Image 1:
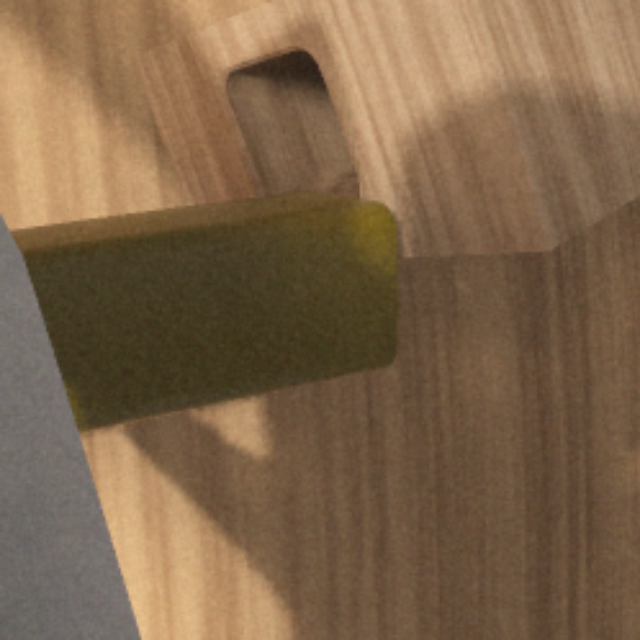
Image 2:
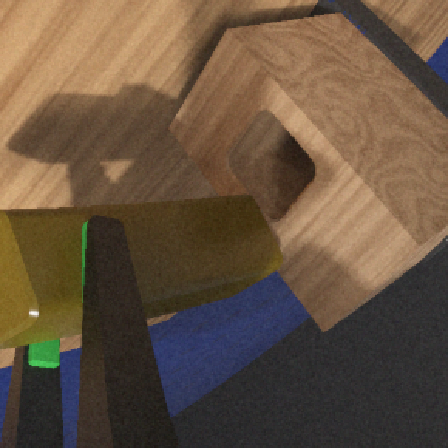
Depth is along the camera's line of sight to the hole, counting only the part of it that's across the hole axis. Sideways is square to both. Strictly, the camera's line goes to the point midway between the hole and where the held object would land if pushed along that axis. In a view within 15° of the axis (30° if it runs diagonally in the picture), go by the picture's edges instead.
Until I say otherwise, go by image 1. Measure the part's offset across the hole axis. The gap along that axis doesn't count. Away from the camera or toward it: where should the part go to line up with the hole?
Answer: Away from it

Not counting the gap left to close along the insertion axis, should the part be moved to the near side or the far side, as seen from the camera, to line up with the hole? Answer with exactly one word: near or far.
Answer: far

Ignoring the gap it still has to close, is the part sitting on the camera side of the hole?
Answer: Yes

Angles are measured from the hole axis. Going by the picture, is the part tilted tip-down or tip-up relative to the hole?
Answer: tip-down

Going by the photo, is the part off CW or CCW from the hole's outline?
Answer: It's off 9° CW.

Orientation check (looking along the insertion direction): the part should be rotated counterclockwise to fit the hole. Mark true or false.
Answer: True

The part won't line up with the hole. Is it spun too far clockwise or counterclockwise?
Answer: It's spun 9° too far clockwise.

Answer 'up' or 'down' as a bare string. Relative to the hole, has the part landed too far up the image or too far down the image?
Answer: down

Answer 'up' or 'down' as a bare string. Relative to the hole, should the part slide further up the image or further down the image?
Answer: up
